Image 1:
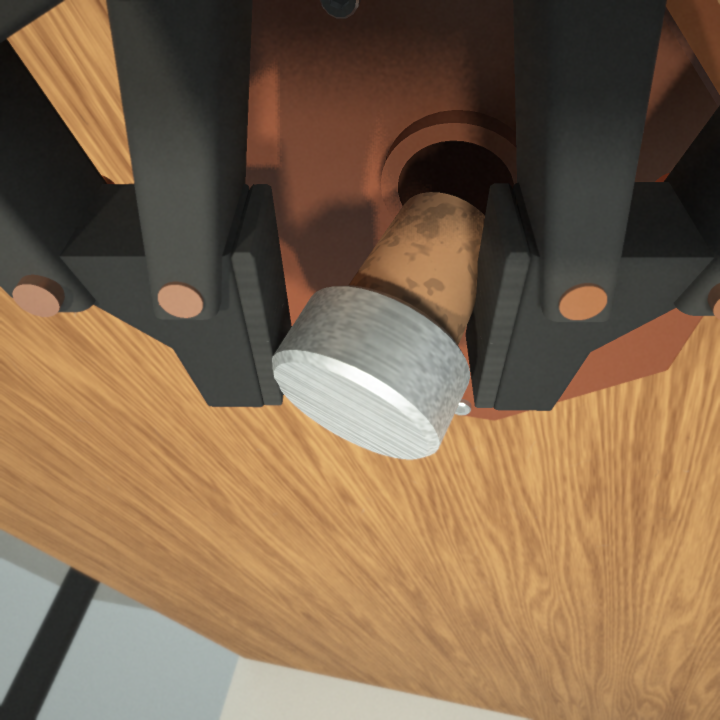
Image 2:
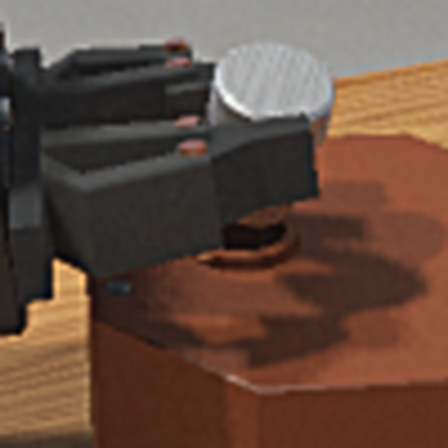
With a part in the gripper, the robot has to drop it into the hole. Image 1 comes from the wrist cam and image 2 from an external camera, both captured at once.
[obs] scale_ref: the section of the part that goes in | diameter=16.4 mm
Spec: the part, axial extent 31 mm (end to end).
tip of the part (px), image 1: (447, 233)
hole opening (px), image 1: (454, 192)
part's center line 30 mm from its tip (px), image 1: (352, 407)
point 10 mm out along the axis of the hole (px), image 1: (445, 238)
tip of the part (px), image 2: (252, 198)
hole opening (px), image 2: (242, 229)
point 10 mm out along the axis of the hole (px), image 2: (242, 184)
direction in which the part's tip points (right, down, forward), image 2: [-0.22, 0.71, 0.67]
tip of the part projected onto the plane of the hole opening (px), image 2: (252, 229)
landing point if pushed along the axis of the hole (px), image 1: (454, 202)
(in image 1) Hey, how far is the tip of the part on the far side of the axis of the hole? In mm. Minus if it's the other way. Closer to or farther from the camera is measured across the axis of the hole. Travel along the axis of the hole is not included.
1.9
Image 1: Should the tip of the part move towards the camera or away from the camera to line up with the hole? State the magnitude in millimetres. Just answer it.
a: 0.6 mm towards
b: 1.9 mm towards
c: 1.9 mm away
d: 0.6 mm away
b
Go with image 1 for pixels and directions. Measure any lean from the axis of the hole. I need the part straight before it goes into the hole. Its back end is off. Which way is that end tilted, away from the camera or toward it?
Away from the camera.
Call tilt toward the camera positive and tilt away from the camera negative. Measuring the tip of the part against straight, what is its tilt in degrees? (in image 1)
+9°
